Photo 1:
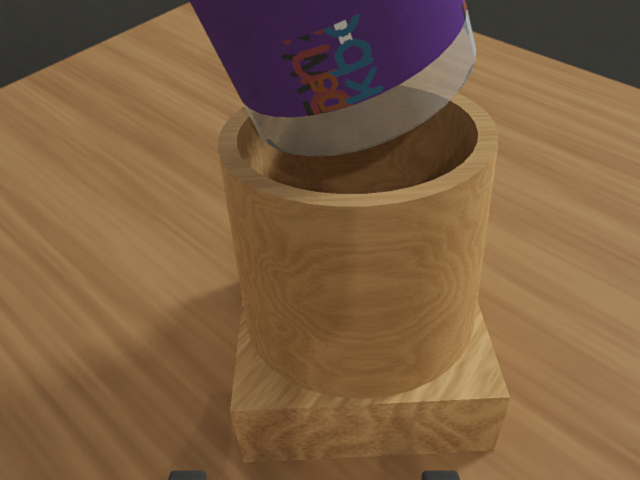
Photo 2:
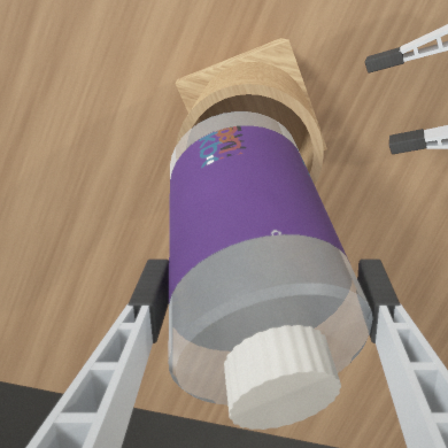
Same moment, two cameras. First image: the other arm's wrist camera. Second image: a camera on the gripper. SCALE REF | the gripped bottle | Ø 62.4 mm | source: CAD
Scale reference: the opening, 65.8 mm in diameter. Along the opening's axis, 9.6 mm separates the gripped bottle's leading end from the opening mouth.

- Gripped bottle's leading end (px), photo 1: (362, 87)
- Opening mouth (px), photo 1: (355, 130)
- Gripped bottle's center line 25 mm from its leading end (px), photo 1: (331, 3)
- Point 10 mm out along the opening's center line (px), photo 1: (355, 96)
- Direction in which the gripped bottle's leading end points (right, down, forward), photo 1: [0.36, 0.69, 0.63]
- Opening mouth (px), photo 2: (249, 156)
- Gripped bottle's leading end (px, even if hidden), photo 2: (235, 163)
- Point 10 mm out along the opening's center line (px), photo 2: (249, 164)
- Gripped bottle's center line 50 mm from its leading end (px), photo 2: (252, 245)
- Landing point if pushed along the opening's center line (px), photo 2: (236, 155)
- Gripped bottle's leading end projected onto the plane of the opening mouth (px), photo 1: (362, 119)

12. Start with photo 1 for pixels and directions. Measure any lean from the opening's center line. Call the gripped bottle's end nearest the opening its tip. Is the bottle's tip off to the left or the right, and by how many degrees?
The right, 17.5°

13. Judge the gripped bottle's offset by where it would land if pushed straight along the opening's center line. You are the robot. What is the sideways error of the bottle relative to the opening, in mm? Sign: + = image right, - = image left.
+2.1 mm

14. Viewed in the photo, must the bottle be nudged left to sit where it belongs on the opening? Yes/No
Yes

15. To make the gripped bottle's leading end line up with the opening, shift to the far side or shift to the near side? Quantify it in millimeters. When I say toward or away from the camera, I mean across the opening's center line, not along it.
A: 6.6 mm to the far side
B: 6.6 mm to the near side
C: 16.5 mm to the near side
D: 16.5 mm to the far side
B

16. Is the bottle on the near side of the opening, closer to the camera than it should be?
No

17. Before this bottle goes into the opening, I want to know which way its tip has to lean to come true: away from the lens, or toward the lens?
Toward the lens

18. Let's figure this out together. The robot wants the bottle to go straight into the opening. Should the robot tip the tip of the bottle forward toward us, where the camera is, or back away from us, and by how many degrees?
Forward toward us, 7.0 degrees.

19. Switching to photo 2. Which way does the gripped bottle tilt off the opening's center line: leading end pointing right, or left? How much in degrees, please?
Left, 13.3°

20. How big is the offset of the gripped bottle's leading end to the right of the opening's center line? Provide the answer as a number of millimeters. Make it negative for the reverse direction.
-6.8
